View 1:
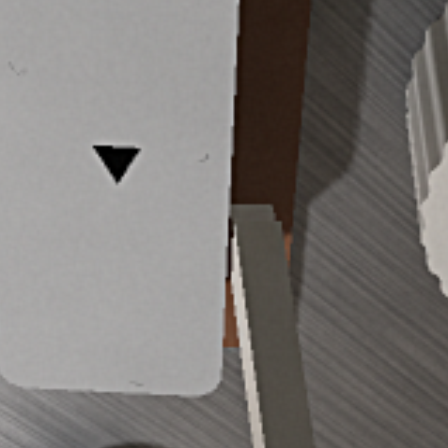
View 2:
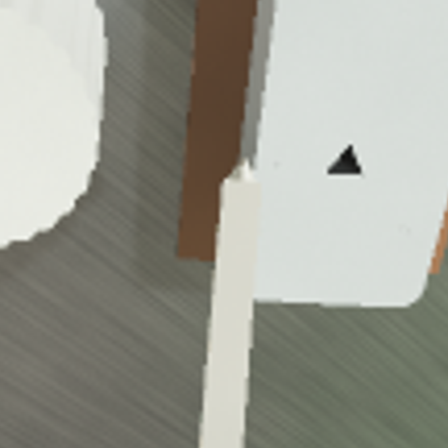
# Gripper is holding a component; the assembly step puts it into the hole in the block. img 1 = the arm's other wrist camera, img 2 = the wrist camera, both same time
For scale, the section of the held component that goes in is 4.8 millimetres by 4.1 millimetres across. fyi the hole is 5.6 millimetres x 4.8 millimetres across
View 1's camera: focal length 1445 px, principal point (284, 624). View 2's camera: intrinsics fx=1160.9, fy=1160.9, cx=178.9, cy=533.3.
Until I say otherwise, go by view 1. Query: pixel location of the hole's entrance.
(117, 159)

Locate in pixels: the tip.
(250, 213)

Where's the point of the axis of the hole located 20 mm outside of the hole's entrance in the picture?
(103, 260)

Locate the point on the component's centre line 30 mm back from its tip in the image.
(273, 376)

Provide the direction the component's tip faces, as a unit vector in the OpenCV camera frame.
[-0.09, -0.73, 0.68]

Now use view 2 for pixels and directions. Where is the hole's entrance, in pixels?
(346, 164)

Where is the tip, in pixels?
(242, 172)

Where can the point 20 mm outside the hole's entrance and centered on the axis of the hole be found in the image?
(361, 246)

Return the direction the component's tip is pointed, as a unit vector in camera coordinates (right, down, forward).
[0.08, -0.76, 0.65]

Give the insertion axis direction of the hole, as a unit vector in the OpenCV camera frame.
[-0.01, -0.75, 0.67]

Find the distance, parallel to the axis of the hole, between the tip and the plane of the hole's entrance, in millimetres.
6.7 mm

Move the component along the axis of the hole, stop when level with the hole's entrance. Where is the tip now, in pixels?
(240, 146)

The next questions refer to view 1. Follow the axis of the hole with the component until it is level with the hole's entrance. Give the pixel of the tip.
(251, 180)

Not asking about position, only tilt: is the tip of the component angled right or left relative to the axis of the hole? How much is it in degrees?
left, 4.7°

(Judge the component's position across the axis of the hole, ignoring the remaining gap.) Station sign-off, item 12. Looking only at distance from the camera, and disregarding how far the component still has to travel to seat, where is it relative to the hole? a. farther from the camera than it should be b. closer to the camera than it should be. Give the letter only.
a

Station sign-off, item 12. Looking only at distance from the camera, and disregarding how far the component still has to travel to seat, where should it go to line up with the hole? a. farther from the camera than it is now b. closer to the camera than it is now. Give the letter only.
b

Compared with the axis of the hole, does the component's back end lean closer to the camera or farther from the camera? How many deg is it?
closer, 1.9°

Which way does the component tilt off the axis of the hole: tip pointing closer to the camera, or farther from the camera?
farther

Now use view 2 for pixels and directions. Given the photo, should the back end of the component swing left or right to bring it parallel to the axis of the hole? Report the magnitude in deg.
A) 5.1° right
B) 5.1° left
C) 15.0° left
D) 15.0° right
A

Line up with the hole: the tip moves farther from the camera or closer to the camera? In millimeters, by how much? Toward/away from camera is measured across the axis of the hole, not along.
farther, 5.6 mm

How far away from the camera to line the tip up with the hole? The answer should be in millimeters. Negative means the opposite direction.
+5.6
